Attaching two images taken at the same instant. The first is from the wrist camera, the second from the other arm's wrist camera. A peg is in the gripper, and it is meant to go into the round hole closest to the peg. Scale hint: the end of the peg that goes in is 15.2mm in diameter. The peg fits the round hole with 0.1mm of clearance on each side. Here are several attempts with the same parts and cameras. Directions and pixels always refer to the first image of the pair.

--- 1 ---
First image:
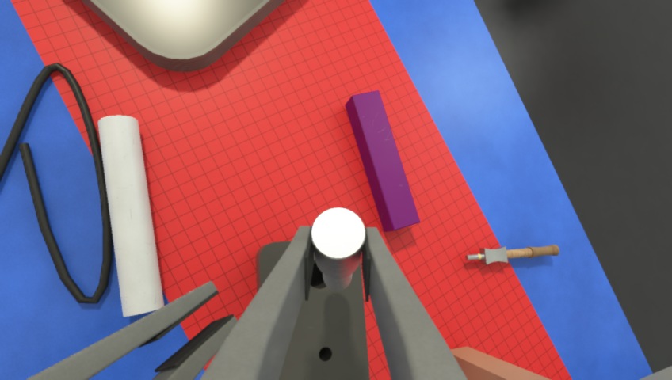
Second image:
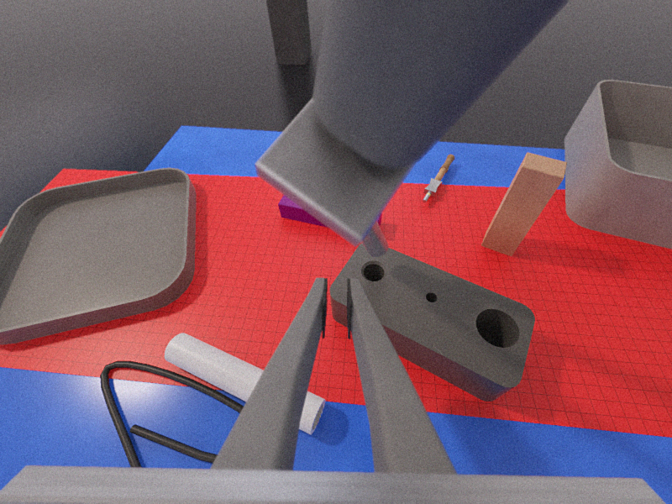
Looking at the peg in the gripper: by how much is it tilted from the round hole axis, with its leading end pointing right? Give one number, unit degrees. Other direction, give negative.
14
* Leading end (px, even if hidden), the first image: (337, 276)
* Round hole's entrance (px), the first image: (320, 275)

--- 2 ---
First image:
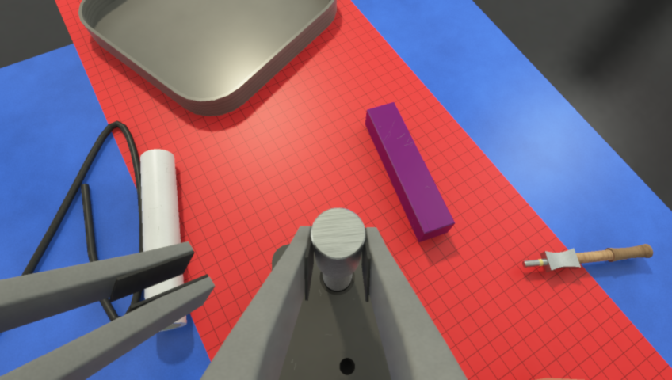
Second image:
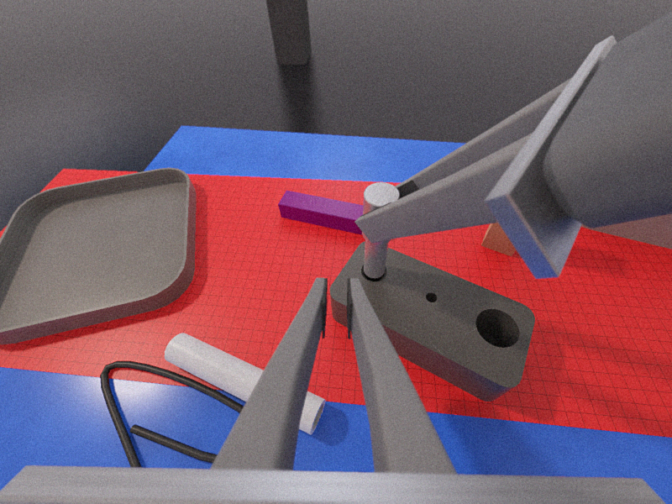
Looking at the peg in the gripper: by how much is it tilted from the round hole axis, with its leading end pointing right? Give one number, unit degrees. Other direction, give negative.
0
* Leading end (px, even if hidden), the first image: (337, 276)
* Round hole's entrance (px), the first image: (337, 277)
